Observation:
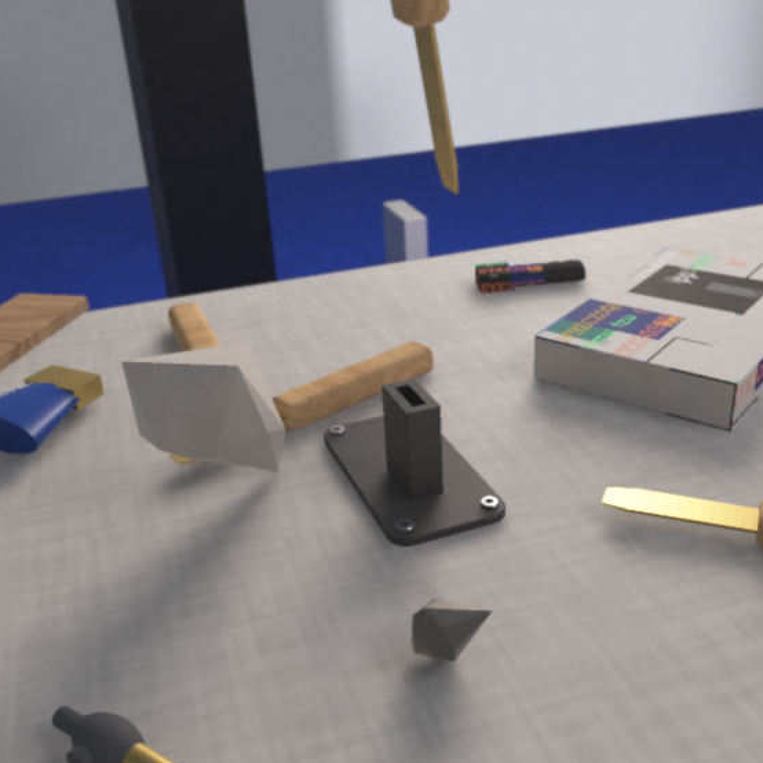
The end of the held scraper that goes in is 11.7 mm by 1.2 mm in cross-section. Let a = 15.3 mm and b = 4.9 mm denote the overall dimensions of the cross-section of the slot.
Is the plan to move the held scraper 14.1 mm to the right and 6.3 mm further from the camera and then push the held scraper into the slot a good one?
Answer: Not yet. That move goes the wrong way. Tilt the held scraper's rear end 8 deg to the right and 7 deg further from the camera, pivoting on its lower end. Shift the held scraper 14.1 mm to the left and 6.3 mm further from the camera. Then slide it straight in.
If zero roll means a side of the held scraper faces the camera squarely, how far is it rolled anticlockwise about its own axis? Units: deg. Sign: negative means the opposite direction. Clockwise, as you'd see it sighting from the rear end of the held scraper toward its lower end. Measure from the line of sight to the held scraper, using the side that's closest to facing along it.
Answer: 22
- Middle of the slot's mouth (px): (410, 395)
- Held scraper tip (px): (450, 189)
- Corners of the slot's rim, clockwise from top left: (394, 387), (408, 384), (426, 403), (412, 407)
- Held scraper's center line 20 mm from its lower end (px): (439, 119)
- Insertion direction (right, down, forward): [0.06, 0.89, 0.46]
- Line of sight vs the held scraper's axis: 68 deg
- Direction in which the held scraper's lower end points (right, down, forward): [0.20, 0.81, 0.55]
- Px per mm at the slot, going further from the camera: 1.4
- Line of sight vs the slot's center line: 63 deg
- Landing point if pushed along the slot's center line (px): (455, 403)
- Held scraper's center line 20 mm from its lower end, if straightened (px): (449, 115)
